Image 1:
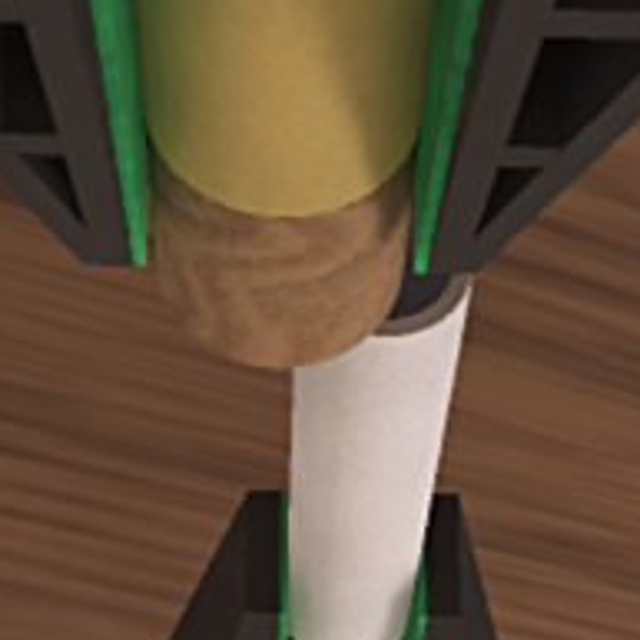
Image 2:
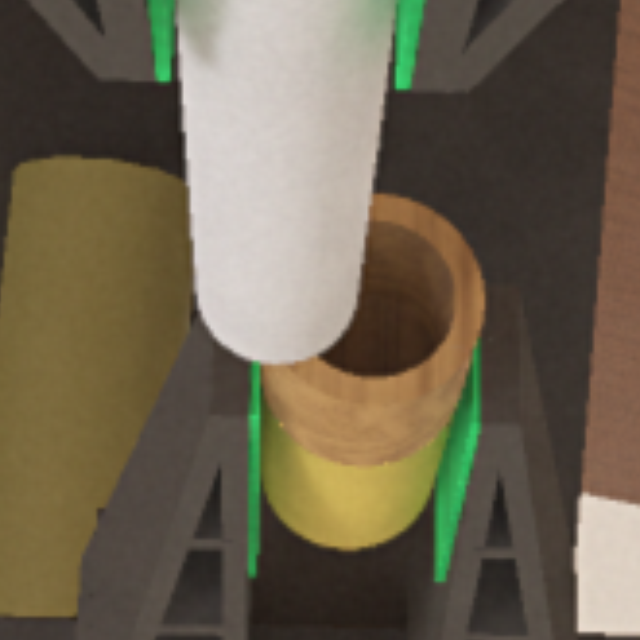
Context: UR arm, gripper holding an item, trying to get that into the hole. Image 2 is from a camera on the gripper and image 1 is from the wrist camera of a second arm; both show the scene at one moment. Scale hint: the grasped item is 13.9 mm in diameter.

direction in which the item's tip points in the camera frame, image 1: [0.03, -0.37, -0.93]
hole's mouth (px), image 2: (373, 298)
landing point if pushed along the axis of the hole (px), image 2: (277, 288)
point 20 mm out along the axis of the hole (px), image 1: (278, 383)
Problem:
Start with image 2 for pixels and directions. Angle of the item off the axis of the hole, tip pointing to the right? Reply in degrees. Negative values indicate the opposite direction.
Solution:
0
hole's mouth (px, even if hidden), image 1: (280, 259)
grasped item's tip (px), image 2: (277, 286)
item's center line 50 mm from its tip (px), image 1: (356, 524)
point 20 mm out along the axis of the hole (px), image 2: (386, 214)
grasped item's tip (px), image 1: (385, 259)
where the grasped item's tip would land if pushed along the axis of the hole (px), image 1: (386, 255)
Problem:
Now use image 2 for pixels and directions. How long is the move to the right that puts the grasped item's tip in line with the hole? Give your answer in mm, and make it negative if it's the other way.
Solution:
8.4
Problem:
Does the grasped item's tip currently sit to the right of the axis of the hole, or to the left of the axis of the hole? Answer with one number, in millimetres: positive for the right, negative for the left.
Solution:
-8.4
